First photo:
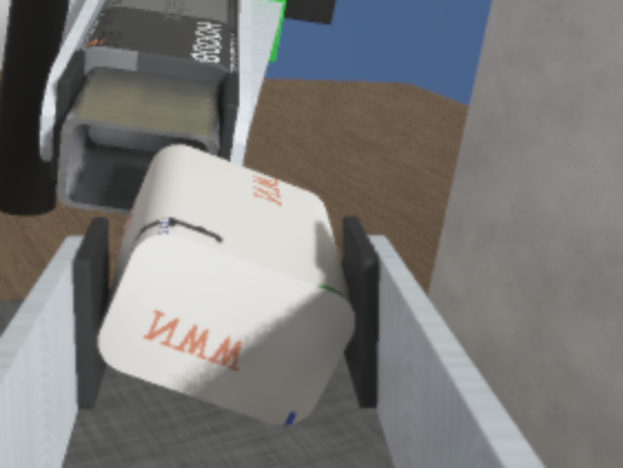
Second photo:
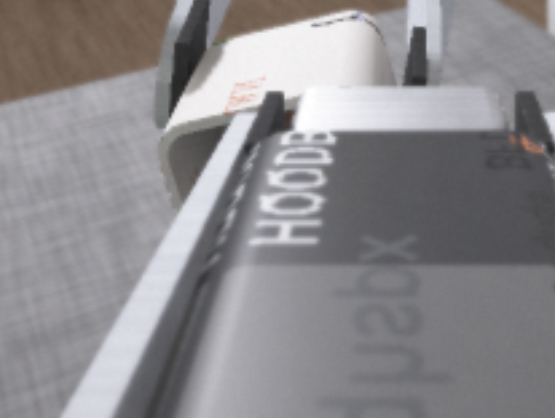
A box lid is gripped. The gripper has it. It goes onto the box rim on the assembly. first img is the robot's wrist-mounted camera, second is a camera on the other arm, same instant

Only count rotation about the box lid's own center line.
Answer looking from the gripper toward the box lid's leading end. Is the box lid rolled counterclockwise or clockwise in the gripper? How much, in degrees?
23° clockwise

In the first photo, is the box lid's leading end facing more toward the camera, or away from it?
Away

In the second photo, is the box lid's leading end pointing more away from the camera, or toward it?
Toward
